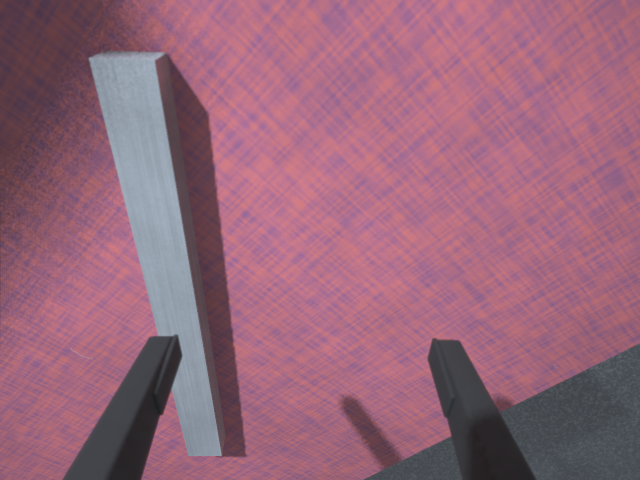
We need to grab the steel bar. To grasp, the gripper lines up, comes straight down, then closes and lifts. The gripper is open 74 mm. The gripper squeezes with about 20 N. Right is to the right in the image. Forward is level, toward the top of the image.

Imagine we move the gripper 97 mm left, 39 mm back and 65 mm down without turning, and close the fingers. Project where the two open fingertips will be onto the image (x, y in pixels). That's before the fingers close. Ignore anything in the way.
(26, 299) and (184, 301)

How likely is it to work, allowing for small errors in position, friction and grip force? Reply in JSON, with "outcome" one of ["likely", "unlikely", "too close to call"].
{"outcome": "unlikely"}
